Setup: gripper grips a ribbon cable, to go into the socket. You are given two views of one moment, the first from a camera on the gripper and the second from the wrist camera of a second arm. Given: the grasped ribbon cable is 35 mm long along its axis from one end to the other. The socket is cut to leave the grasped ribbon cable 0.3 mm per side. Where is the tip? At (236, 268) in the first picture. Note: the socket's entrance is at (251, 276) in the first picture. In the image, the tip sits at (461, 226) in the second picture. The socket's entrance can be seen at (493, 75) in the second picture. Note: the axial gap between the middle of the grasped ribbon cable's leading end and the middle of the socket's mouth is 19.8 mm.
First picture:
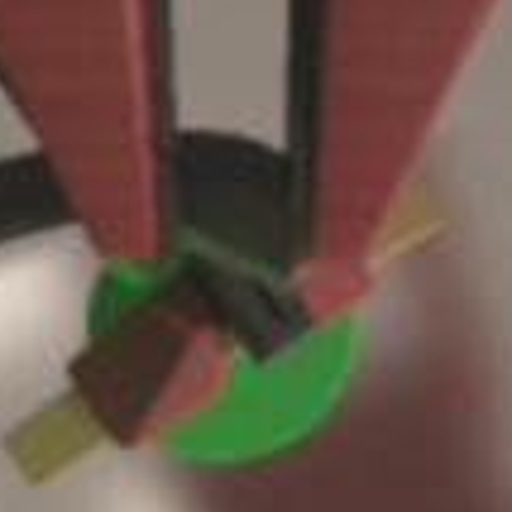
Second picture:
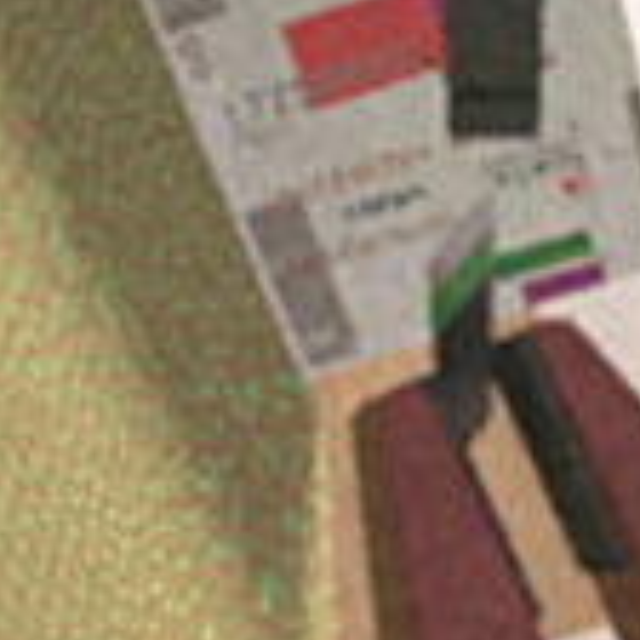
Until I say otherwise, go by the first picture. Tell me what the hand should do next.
Tilt the ribbon cable's rear end 2° right and 3° down in the image, pivoting on its tip. Roll it 28° clockwise, as seen from its rear end. Shift the ribbon cable 2.9 mm right and 2.0 mm up in the image. Then push it straight in.

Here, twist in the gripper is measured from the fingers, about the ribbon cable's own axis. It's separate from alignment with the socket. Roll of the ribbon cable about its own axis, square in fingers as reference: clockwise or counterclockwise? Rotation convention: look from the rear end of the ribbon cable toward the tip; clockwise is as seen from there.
clockwise
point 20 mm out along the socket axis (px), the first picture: (260, 252)
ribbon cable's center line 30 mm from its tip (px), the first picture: (238, 200)
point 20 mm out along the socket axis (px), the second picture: (494, 227)
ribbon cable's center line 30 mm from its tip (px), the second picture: (467, 419)
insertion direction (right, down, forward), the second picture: [-0.01, -0.57, -0.82]
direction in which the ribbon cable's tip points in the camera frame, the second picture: [-0.01, -0.63, -0.78]
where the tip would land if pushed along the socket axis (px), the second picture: (457, 75)
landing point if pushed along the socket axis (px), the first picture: (230, 290)

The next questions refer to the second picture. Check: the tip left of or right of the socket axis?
left

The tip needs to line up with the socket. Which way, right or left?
right
